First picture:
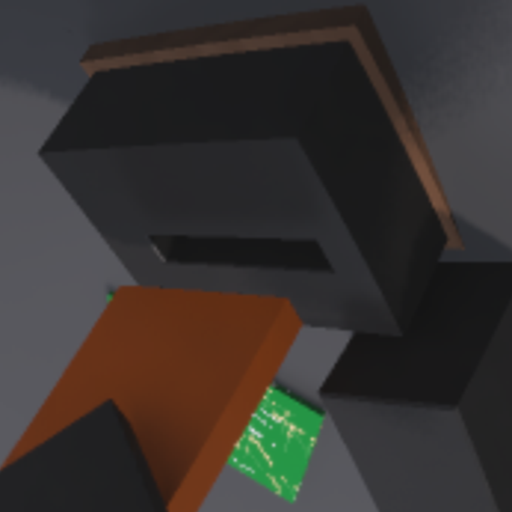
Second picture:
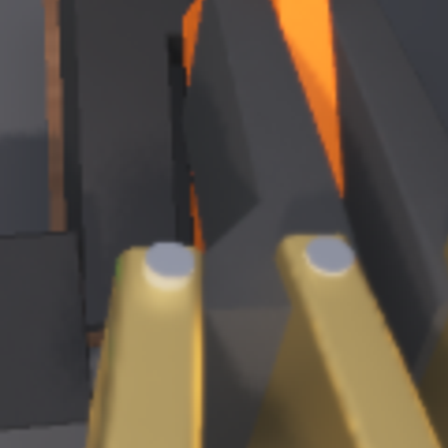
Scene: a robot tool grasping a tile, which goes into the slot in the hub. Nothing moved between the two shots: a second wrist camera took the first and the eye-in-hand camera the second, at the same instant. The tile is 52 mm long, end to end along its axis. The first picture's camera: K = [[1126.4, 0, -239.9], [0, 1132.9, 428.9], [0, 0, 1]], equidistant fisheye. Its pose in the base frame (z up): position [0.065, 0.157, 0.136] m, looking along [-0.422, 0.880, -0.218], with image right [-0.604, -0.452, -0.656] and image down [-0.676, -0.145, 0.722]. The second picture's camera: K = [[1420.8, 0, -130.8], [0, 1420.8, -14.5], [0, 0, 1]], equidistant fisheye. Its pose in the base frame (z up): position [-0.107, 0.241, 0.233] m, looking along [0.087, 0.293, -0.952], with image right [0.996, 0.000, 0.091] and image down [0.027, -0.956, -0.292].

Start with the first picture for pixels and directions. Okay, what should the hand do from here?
It's lined up and straight, so guide it straight in.
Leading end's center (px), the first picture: [207, 302]
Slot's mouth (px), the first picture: [234, 252]
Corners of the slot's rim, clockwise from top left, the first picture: [145, 236], [315, 241], [332, 271], [164, 262]
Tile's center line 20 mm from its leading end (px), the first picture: [149, 397]
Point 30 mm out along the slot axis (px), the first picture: [151, 392]
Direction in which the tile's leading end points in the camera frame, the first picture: [0.59, -0.79, 0.17]
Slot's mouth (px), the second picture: [195, 151]
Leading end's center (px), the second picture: [209, 138]
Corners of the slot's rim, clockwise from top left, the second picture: [168, 34], [210, 34], [222, 270], [179, 272]
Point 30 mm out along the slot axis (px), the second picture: [241, 110]
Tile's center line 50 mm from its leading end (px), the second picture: [302, 54]
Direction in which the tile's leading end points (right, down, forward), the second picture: [0.01, 0.29, 0.96]
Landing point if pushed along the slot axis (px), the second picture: [193, 151]
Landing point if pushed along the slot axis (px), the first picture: [235, 253]
